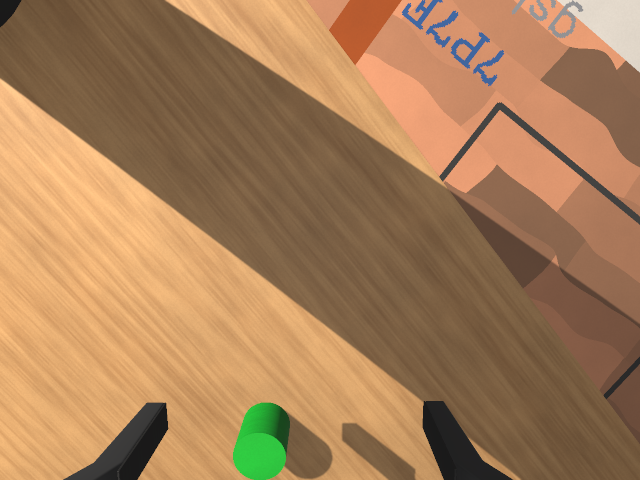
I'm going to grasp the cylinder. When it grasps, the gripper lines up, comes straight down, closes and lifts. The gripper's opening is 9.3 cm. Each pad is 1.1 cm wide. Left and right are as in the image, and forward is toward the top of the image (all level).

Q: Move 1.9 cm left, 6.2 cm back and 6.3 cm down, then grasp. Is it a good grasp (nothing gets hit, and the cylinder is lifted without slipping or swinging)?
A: Yes

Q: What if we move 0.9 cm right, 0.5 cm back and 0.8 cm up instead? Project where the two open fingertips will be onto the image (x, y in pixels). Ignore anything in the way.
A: (186, 442) and (454, 440)

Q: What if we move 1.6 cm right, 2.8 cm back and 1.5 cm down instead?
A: (224, 455) and (448, 453)
